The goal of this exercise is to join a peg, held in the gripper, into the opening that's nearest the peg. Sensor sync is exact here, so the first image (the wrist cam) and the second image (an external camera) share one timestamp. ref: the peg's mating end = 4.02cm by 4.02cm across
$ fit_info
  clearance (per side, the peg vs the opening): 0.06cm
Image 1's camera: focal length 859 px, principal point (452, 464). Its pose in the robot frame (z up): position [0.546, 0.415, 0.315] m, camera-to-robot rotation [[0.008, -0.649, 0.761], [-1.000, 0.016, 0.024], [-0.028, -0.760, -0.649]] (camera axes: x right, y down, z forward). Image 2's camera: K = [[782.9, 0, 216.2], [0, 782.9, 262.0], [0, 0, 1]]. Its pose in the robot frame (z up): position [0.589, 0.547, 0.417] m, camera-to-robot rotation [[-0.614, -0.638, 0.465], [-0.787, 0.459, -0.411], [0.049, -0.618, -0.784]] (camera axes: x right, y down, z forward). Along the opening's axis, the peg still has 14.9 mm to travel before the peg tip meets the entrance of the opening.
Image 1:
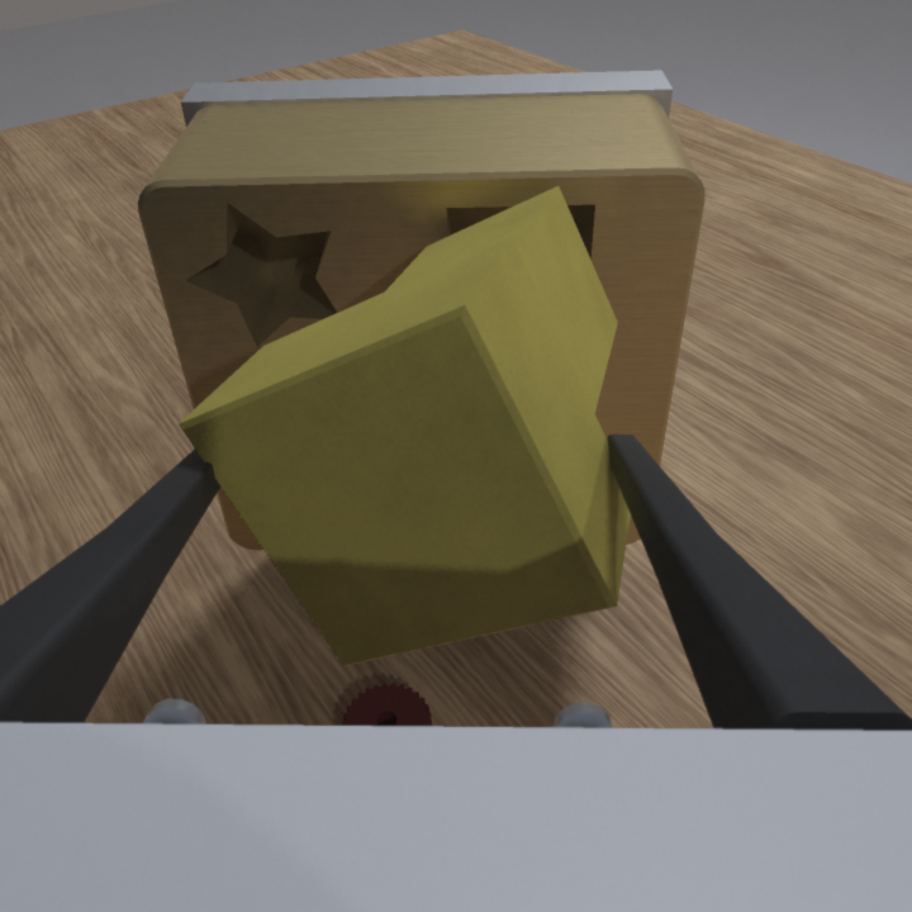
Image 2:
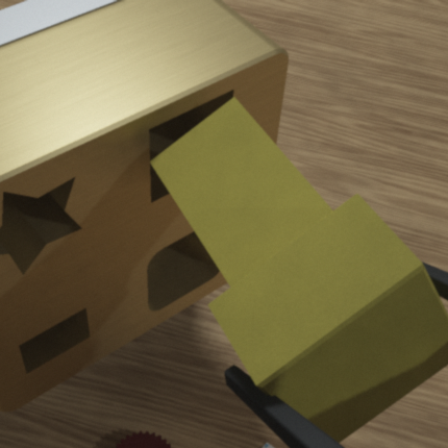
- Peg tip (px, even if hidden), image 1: (522, 282)
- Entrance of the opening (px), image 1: (519, 273)
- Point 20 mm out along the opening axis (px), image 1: (523, 308)
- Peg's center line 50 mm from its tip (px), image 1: (482, 356)
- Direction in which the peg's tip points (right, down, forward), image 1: [0.25, -0.51, 0.82]
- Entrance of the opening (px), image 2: (191, 147)
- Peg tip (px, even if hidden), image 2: (214, 159)
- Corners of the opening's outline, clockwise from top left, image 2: (149, 129), (234, 89), (227, 163), (150, 203)
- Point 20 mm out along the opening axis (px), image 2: (221, 176)
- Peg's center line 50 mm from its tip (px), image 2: (271, 235)
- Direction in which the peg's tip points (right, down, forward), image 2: [-0.41, -0.63, 0.66]
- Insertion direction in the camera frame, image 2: [-0.61, -0.64, 0.46]
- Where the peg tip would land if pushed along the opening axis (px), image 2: (191, 138)
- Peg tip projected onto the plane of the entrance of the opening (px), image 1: (519, 257)

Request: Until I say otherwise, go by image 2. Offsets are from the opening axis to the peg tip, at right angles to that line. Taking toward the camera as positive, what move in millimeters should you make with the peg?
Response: -4.2 mm

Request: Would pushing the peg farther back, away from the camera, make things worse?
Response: No

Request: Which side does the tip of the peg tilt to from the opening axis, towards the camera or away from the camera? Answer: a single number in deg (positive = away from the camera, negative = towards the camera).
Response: 15

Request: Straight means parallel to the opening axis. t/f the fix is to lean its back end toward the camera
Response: false

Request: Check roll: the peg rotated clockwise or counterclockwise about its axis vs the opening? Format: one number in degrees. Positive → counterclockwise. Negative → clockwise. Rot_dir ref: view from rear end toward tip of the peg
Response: 27

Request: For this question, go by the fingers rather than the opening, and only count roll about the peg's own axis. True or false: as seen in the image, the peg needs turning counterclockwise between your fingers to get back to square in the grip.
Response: False

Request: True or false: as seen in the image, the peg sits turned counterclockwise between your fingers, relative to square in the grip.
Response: True

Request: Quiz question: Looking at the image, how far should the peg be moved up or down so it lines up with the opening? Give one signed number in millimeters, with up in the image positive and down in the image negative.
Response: -2.8 mm

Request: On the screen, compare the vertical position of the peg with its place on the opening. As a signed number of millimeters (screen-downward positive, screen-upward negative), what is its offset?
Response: -2.8 mm
